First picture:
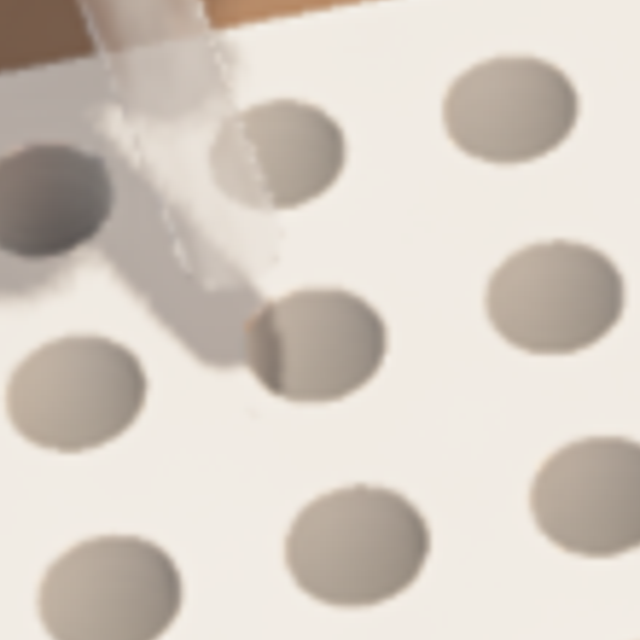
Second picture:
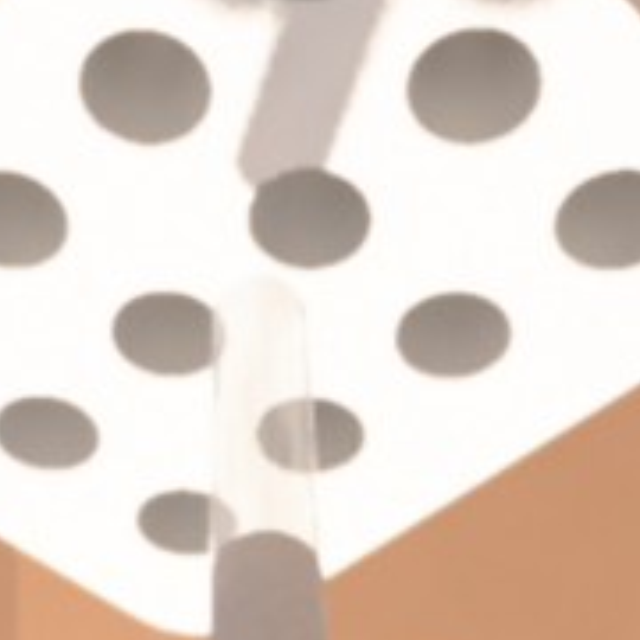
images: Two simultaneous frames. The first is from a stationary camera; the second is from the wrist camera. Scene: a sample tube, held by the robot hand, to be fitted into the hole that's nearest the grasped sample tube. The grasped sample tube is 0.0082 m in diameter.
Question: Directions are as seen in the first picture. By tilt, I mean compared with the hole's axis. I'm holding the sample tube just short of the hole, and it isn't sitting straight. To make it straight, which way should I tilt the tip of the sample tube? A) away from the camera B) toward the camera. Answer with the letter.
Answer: A

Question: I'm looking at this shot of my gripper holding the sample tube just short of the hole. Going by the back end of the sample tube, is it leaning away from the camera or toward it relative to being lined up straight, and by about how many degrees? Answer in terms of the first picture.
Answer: Away from the camera, 10°

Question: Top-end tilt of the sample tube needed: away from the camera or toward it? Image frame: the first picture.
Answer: The top end needs tilting 10° toward the camera.

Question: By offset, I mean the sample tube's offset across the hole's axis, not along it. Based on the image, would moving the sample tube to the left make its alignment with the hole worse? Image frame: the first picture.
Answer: Yes

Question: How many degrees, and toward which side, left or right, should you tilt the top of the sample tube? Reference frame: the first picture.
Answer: 4 degrees, right

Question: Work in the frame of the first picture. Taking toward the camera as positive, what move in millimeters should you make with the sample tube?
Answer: -1 mm
